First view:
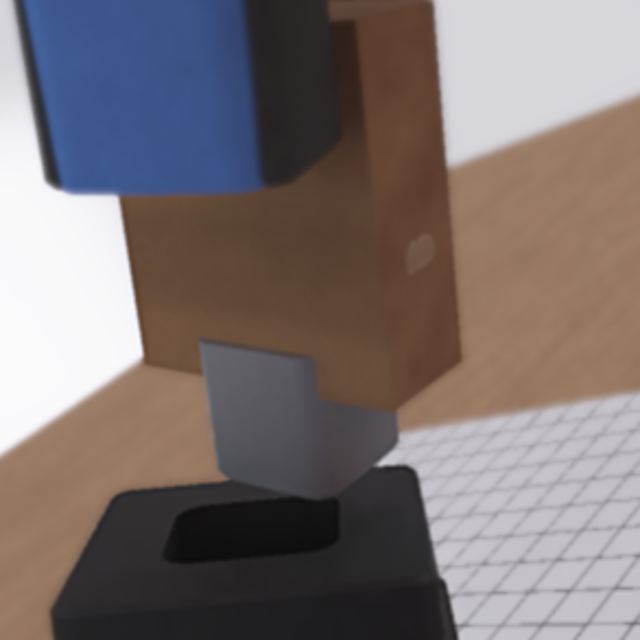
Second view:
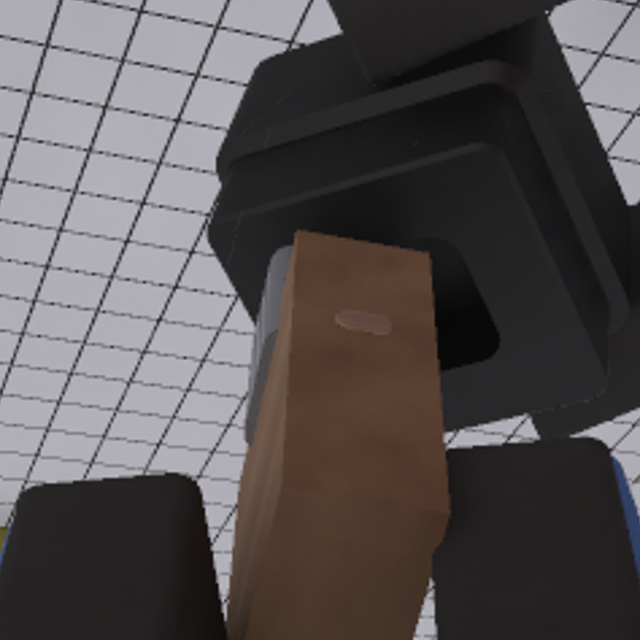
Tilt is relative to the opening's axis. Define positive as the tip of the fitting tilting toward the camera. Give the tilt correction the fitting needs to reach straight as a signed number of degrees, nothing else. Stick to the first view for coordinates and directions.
10

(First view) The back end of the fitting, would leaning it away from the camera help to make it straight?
Yes

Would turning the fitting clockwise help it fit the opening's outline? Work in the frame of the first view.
No.

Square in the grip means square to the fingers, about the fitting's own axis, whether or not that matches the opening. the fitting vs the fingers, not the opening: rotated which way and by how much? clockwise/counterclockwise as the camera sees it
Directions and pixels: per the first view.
clockwise, 18°

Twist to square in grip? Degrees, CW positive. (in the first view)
-18°

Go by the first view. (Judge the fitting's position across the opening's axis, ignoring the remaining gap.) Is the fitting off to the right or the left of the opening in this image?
The right

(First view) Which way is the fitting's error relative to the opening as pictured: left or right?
Right

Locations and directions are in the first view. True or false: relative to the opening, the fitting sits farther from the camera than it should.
True

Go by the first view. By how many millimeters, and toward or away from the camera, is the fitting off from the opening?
3.4 mm away from the camera.

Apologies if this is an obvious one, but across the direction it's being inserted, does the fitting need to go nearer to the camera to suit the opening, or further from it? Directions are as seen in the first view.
nearer
